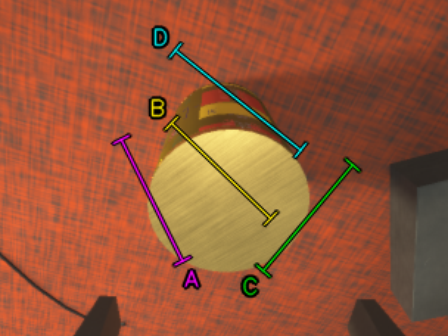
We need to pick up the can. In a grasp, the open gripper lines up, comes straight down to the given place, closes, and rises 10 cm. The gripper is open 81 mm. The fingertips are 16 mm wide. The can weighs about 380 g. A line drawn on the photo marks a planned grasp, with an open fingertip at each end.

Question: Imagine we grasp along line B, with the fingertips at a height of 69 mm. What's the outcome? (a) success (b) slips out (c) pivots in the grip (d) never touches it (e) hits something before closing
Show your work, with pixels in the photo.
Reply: Open fingertips: (171, 123) and (270, 218)
Way in: clear.
The fingers overlap it by 41 mm from their tips.
Width at the pads: 73 mm
Once gripped, the pads press on it head-on.
Weight: about 380 g
Center of mass: (223, 164), 2 mm horizontally from the middle of where it's gripped
The pads can hold that.
Answer: a
